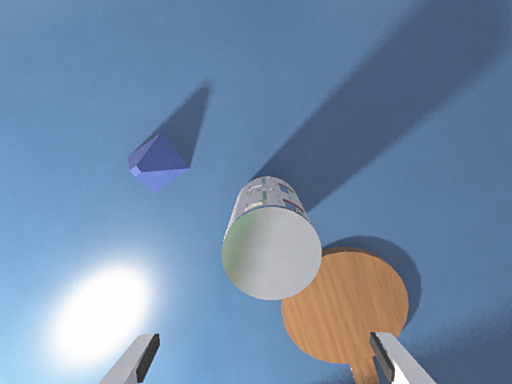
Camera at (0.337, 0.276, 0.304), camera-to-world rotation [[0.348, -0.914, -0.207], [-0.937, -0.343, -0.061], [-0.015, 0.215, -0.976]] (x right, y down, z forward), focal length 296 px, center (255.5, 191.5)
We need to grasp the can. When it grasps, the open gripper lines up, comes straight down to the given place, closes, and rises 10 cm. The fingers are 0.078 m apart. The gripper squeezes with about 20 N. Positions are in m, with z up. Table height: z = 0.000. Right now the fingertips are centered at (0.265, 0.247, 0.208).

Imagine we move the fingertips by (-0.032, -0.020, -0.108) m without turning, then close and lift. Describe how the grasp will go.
It slips out as the fingers close.

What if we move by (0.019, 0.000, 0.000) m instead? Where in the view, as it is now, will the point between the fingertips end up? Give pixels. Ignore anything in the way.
(282, 295)

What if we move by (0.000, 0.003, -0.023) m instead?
(256, 299)

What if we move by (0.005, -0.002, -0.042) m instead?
(271, 273)

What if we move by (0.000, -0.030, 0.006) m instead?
(342, 375)

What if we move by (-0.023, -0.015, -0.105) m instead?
(270, 270)

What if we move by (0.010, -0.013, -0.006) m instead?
(304, 317)

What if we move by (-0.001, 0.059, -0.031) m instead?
(143, 252)
